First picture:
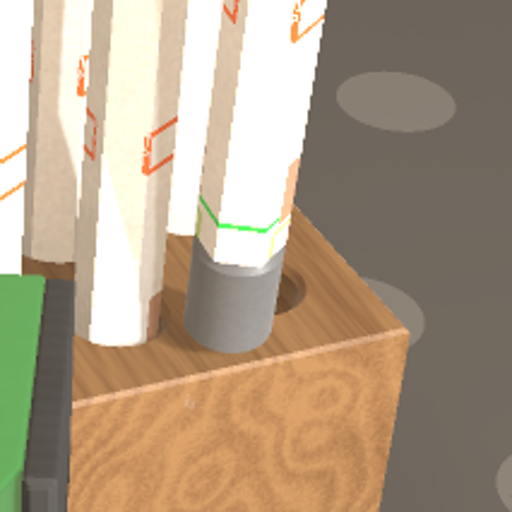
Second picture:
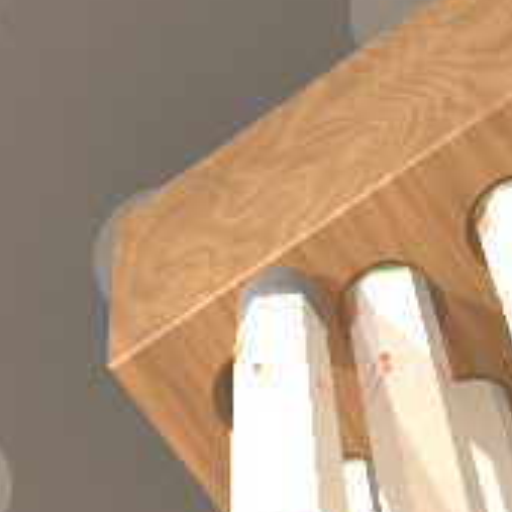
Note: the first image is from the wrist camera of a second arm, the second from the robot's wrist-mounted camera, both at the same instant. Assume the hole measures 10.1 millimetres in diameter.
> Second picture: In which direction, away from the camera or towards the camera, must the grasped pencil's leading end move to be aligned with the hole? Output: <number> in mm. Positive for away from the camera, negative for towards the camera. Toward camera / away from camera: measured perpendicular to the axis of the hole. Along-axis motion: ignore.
10.6
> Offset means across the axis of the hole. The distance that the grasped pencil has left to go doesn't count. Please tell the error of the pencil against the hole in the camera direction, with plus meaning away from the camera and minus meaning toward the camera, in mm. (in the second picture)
-10.6 mm
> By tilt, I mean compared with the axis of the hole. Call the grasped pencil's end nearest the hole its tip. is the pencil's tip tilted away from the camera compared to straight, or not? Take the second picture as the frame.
yes
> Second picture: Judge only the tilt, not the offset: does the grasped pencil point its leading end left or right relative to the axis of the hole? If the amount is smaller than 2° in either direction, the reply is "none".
none
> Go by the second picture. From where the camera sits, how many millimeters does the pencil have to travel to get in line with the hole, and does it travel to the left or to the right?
2.4 mm, to the left
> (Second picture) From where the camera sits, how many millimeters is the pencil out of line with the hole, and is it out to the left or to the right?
2.4 mm, to the right
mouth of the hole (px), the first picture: [252, 284]
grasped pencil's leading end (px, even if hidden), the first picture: [226, 328]
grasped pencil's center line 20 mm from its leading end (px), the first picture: [247, 182]
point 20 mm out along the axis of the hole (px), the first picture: [272, 124]
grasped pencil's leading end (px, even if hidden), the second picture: [279, 305]
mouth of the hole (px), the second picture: [265, 394]
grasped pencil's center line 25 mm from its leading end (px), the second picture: [282, 363]
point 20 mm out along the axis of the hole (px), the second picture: [272, 473]
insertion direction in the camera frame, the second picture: [0.07, -0.50, 0.86]
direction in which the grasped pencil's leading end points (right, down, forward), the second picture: [0.11, -0.36, 0.93]
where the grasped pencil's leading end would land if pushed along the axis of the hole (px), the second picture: [279, 300]
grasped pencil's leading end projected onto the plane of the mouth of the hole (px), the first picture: [225, 340]
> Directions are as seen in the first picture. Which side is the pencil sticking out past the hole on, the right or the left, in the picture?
left
